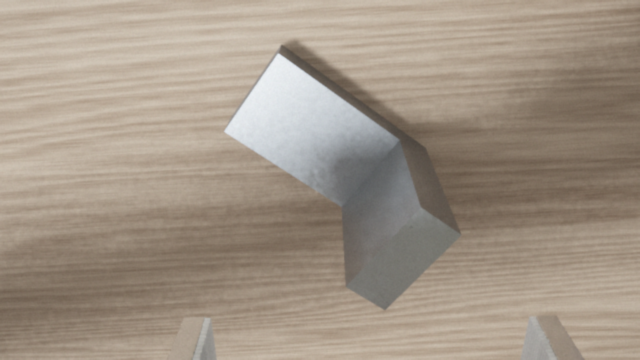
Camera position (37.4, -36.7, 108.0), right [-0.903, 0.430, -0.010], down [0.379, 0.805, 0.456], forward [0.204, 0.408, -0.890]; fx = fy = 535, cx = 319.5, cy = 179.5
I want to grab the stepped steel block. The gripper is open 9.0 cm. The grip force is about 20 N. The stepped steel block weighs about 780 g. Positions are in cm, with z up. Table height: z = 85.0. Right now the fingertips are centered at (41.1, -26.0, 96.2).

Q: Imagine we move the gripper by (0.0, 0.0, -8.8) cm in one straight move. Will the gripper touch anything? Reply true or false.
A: false

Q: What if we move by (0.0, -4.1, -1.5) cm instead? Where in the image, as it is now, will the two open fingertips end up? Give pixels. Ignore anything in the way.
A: (151, 204) and (467, 201)

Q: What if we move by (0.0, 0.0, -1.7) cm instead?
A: (223, 301) and (505, 299)

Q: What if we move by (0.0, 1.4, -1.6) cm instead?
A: (244, 333) and (519, 331)

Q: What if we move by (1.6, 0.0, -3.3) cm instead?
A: (192, 286) and (447, 285)
